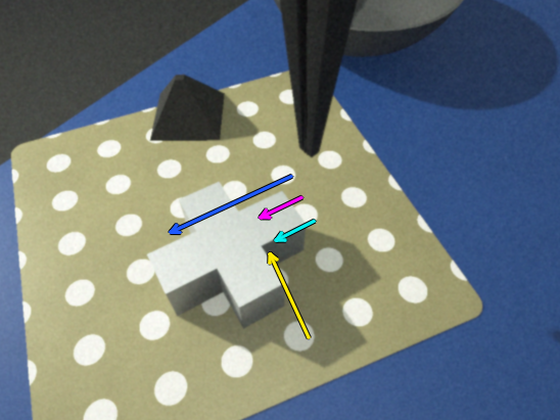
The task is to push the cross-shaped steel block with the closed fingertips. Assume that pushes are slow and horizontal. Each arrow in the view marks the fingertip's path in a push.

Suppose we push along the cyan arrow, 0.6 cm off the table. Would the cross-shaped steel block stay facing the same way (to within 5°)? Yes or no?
Yes
